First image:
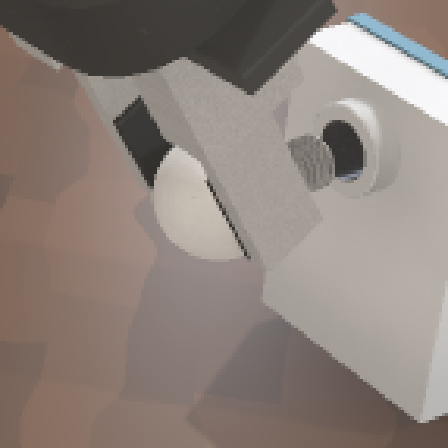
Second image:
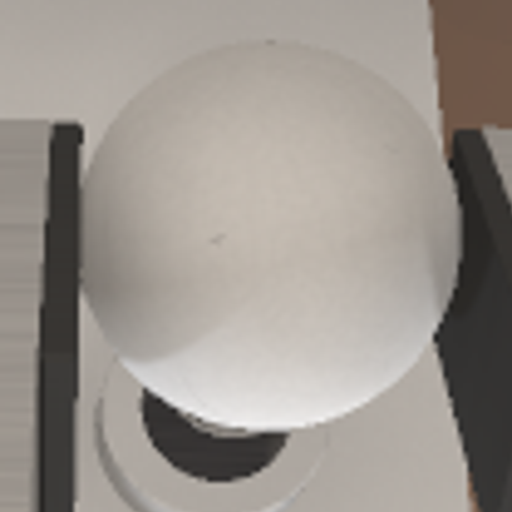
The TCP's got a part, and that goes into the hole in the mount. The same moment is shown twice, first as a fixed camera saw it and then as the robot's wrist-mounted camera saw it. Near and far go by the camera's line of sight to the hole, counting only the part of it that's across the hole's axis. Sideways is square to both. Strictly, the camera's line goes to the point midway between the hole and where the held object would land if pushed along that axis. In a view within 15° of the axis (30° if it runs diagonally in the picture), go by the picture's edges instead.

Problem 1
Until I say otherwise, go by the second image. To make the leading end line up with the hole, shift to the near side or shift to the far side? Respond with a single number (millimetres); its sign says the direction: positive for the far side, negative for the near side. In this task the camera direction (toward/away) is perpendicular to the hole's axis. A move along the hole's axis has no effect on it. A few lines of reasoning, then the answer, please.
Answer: The second image: leading end at (232, 371), hole at (217, 407)
The first image: leading end at (315, 161), hole at (342, 150)
Let g be the gap along the axis, d the offset away from the second image's camera, and s the offset to the right in the second image
s ≈ -0.2 mm
In the second image it looks 3.7 mm out along the axis: 0.34 g + 0.94 d = 3.7
In the first image it looks 6.8 mm out along the axis: 0.78 g + 0.55 d + 0.29 s = 6.8
Solving: g = 8.1 mm, d = 1.0 mm
Final answer: -1.0
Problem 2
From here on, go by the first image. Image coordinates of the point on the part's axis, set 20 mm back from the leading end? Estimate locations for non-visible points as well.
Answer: (254, 182)
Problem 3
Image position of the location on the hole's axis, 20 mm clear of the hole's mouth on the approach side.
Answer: (278, 169)
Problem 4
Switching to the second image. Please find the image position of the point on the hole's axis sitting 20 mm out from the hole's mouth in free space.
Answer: (250, 337)
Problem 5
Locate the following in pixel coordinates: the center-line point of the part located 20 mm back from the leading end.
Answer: (253, 292)
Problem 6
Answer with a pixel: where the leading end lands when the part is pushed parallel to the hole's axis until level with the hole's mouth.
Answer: (219, 398)
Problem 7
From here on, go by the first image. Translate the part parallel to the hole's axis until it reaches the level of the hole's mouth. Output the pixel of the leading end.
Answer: (341, 153)
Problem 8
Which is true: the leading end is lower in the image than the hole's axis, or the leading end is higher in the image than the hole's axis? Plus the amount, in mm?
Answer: 0.6 mm lower
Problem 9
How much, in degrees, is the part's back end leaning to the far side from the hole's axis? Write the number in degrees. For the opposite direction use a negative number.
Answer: -3
